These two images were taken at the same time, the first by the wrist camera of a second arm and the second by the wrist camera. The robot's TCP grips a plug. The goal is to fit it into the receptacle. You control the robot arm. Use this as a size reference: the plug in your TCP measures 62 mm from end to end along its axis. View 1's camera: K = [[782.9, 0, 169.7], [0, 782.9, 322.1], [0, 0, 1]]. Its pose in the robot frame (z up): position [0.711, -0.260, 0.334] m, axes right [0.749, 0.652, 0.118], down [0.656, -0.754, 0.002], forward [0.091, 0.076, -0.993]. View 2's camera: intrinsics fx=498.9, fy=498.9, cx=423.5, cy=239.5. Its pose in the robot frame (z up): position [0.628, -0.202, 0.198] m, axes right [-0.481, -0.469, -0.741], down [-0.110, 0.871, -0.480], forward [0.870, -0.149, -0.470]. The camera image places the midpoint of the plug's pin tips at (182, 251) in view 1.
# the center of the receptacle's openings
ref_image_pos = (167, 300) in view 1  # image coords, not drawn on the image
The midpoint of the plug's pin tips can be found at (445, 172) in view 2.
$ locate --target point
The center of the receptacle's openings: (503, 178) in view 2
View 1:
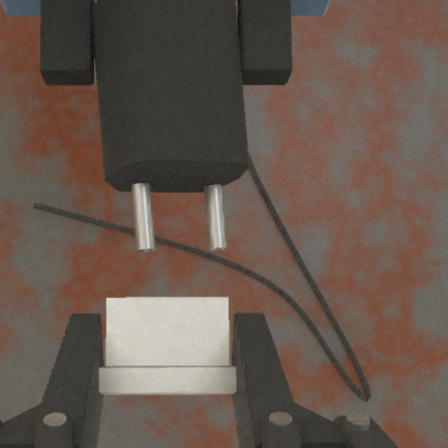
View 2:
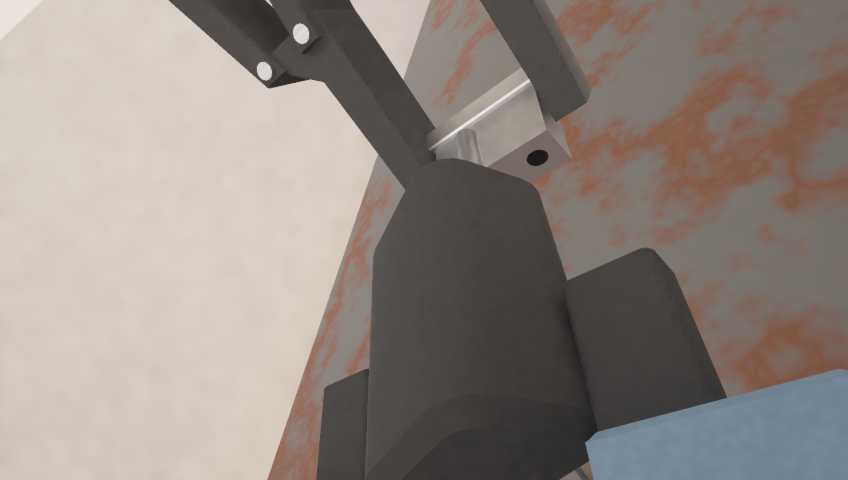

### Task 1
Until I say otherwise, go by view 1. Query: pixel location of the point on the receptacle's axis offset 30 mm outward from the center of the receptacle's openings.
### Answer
(167, 186)
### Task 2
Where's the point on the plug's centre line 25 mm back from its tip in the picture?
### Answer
(174, 146)
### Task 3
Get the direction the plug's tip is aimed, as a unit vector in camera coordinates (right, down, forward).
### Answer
[0.08, 1.00, -0.03]
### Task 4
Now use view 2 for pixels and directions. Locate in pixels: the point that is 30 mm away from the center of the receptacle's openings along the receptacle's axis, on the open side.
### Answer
(523, 282)
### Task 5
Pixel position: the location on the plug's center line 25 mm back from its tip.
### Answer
(456, 259)
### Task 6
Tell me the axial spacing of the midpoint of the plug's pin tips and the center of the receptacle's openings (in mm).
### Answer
9.2
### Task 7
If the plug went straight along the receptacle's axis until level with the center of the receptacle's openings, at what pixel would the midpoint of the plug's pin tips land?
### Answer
(443, 143)
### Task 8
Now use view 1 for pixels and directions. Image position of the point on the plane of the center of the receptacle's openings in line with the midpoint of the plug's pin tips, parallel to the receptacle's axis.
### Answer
(183, 289)
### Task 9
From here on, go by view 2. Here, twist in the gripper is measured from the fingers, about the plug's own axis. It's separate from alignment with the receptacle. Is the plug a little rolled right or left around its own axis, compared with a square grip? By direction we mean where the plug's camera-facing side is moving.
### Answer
Left
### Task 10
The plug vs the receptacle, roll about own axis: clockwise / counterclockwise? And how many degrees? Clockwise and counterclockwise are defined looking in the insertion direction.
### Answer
25.3 degrees counterclockwise
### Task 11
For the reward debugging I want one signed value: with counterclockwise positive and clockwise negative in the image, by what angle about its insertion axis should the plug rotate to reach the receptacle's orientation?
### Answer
-25.3°
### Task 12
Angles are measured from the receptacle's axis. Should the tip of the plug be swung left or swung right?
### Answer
It should be swung right.
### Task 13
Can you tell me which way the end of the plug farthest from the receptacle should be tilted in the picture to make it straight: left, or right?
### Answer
Left
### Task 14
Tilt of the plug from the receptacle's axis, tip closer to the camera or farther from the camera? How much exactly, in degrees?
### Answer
6.0 degrees farther
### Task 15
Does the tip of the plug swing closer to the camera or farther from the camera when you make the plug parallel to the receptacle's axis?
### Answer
Closer
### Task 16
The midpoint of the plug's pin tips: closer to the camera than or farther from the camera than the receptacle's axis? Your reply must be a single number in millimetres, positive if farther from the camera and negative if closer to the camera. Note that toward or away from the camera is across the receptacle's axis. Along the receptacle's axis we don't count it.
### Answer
-13.9
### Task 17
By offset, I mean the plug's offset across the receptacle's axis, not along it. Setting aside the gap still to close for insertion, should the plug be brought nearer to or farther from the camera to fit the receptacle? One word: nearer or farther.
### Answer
farther
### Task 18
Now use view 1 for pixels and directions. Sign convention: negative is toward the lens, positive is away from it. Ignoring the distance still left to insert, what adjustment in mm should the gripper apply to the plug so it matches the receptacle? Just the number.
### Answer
18.3
